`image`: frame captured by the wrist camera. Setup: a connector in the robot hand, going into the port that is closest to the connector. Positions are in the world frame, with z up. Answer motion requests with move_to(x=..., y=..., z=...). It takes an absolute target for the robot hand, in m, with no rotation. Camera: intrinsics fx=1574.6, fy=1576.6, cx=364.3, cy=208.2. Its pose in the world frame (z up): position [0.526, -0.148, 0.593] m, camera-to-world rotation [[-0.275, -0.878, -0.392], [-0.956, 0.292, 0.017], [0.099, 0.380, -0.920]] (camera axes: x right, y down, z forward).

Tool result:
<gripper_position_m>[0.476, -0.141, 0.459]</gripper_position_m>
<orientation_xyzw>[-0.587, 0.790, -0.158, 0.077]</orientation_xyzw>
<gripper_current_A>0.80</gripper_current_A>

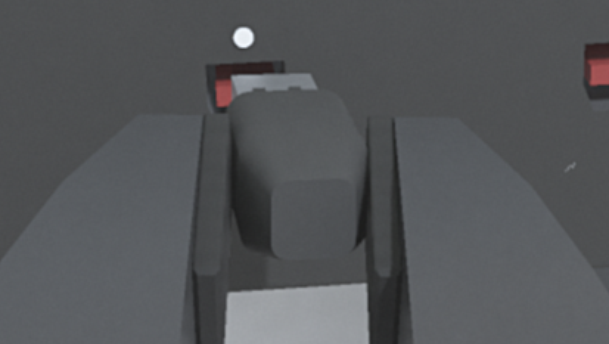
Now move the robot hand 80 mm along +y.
move_to(x=0.476, y=-0.061, z=0.459)

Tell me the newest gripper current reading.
0.80 A

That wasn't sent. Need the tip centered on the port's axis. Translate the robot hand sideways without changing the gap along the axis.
move_to(x=0.475, y=-0.139, z=0.459)
